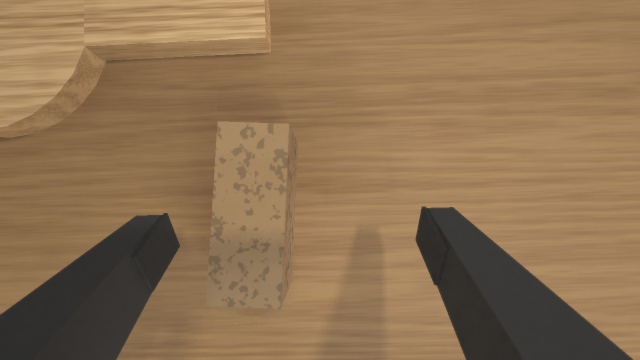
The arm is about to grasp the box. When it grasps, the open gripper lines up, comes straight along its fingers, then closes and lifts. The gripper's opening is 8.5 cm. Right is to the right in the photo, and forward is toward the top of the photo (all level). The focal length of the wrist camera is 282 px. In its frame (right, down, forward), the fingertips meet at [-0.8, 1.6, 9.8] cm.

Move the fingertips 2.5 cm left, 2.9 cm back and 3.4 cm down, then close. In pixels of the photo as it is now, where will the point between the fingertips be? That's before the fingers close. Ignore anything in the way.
[249, 283]

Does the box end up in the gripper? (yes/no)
yes
